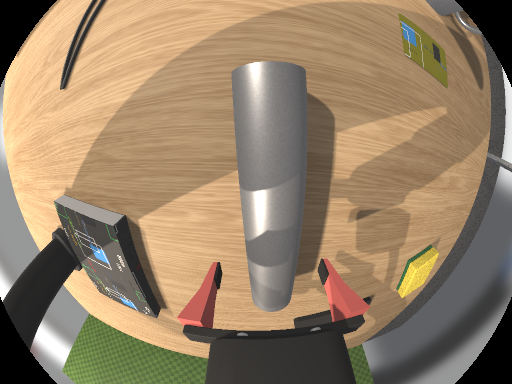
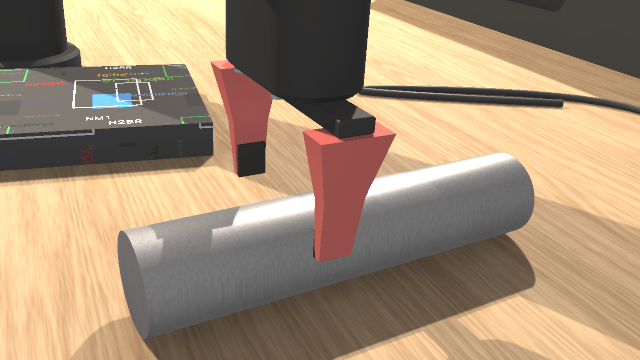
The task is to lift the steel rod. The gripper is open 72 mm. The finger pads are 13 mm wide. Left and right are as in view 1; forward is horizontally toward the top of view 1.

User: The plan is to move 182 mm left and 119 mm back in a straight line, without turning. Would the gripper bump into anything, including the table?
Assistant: Yes
